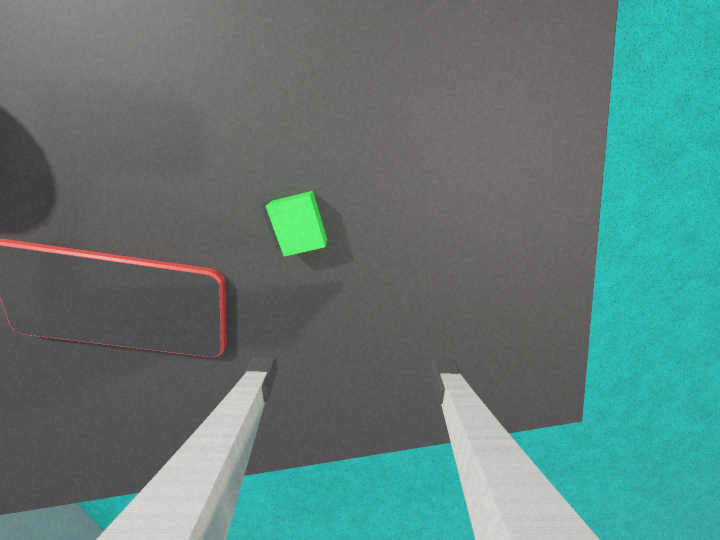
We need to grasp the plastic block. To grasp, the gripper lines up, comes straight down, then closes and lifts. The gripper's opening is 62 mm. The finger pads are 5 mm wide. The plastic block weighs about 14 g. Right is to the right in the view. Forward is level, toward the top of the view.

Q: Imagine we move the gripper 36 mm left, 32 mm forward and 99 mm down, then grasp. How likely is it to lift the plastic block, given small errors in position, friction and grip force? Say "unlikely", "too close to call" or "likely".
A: likely

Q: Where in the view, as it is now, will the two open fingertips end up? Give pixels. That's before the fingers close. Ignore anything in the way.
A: (252, 221) and (347, 223)

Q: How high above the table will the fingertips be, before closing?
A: 10 mm
